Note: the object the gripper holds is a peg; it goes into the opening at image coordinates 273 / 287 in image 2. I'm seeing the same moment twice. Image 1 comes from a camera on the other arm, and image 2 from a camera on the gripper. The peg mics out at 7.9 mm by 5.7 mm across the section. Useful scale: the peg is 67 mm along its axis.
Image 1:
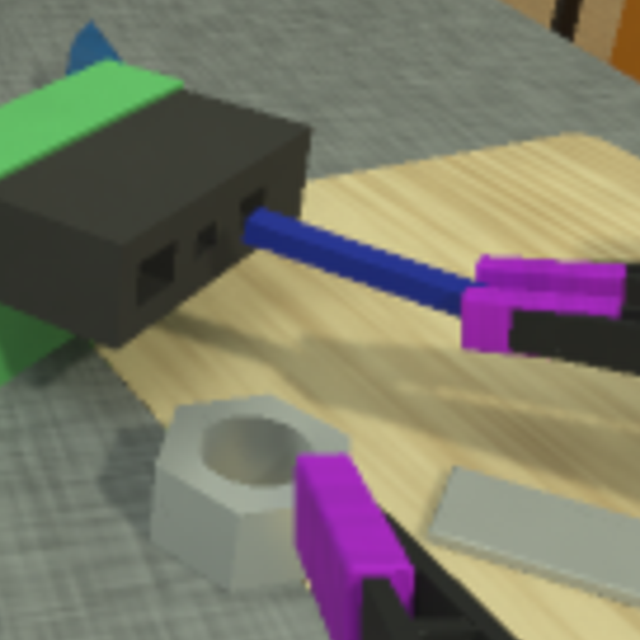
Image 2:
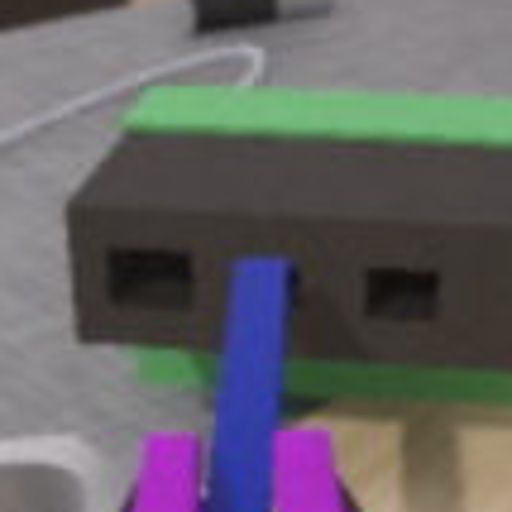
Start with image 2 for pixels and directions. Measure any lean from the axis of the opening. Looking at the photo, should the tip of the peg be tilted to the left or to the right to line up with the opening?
To the right.
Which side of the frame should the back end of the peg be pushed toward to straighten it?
Left
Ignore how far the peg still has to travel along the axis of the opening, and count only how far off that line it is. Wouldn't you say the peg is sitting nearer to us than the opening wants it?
Yes
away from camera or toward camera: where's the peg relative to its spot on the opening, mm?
toward camera, 7 mm
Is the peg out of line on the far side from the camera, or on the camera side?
On the camera side, 7 mm.
